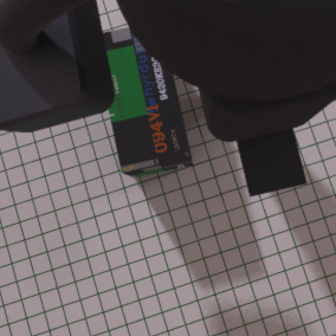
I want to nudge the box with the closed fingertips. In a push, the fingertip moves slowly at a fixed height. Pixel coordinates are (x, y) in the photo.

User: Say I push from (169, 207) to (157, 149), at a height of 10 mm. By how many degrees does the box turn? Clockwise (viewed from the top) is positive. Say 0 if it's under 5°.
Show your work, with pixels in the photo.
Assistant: In the photo, it goes mostly up.
The center of mass is at (146, 104). Projected to the push's height, it's at (149, 109).
The push's line passes through the center of mass.
Pushing up, through the center of mass, slides it with almost no turn.
Answer: 0
